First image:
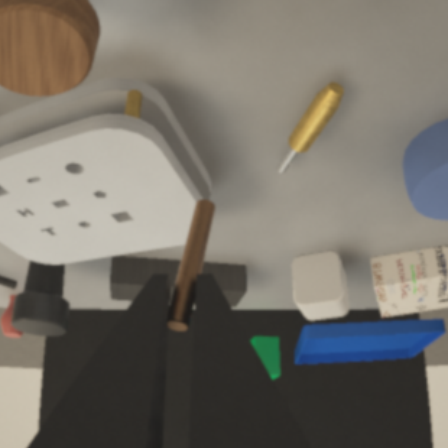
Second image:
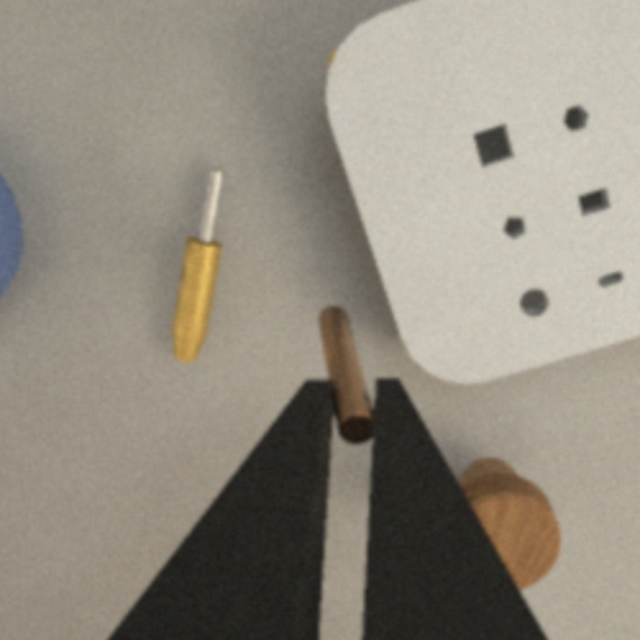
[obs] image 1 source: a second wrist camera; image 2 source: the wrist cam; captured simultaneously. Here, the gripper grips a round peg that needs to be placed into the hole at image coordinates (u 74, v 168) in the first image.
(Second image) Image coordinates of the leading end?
(333, 319)
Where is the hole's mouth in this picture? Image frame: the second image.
(534, 302)
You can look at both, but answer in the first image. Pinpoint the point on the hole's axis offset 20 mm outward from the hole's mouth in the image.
(65, 219)
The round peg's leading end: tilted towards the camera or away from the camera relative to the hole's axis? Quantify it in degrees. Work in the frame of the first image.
away, 7°
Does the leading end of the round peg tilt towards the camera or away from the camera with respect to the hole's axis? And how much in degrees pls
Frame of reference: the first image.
away, 7°
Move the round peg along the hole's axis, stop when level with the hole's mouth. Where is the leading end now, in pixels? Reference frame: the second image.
(339, 300)
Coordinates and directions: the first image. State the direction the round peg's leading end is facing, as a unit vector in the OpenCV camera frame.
[0.17, -0.85, 0.50]
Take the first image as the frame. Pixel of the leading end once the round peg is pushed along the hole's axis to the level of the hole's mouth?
(206, 165)
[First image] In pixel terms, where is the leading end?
(205, 205)
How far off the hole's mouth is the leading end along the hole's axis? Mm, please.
15.4 mm
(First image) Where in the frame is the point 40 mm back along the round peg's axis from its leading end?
(179, 317)
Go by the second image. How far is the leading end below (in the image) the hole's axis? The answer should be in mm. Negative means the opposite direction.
-0.6
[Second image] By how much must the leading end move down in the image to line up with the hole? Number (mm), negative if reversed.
0.6
